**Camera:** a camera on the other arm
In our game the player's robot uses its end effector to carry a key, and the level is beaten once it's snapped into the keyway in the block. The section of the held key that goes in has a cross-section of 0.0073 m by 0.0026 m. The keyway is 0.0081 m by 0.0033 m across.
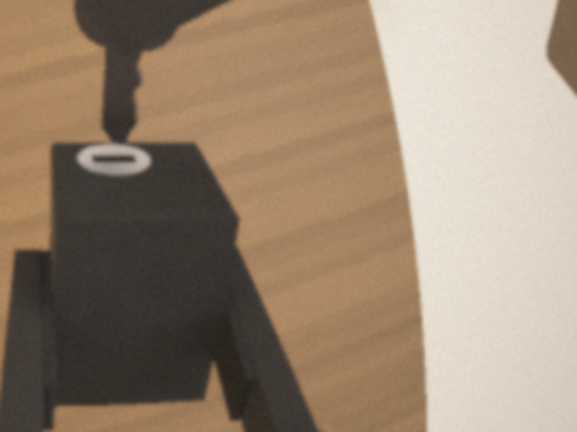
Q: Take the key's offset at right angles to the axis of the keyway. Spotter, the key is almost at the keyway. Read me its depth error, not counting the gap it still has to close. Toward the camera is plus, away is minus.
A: -4.7 mm
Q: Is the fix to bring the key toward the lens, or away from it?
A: Toward the lens, 4.7 mm.
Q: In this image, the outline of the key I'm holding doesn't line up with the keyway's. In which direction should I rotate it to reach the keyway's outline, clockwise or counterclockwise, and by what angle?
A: Counterclockwise, 17°.
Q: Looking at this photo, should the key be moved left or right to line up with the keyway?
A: It should be moved left.
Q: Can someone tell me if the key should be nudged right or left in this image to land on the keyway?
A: It should be nudged left.
